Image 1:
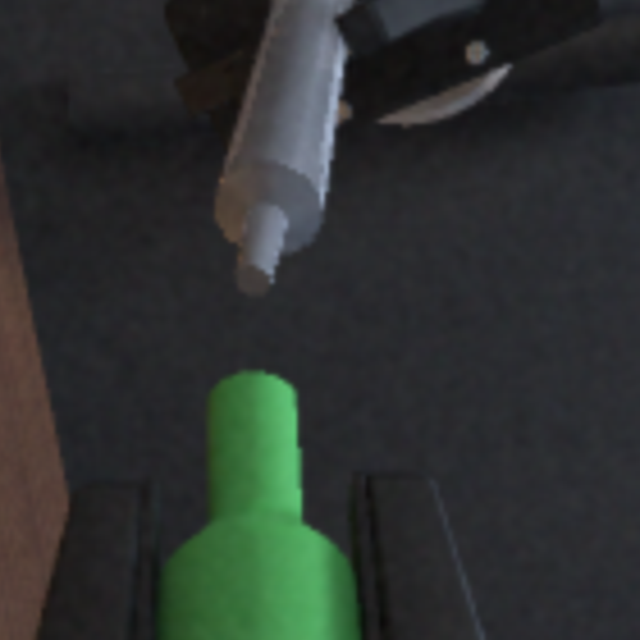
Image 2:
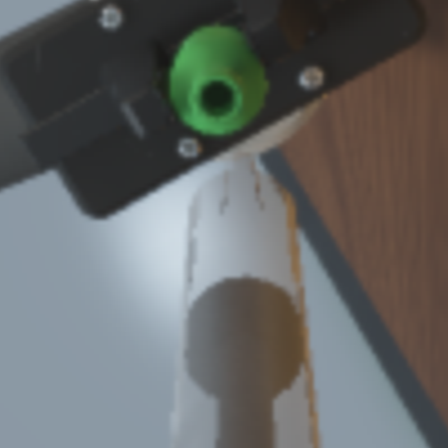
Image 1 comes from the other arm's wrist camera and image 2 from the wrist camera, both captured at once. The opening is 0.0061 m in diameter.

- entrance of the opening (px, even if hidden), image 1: (251, 396)
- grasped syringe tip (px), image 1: (252, 280)
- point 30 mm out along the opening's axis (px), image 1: (246, 191)
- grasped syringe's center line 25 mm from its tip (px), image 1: (275, 177)
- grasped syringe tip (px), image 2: (240, 164)
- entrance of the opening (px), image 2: (217, 99)
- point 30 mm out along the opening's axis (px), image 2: (216, 124)
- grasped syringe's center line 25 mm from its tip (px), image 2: (242, 249)
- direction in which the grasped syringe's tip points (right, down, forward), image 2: [-0.03, -0.44, 0.90]
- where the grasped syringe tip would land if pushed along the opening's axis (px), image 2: (238, 141)
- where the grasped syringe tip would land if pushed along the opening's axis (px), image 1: (257, 441)
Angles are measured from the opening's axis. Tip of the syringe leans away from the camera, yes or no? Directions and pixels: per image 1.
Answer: No
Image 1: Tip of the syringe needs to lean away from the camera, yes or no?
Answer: Yes
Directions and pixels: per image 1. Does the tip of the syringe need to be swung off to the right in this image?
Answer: Yes.
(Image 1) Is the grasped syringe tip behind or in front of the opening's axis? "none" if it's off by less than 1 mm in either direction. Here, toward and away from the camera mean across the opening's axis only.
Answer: behind
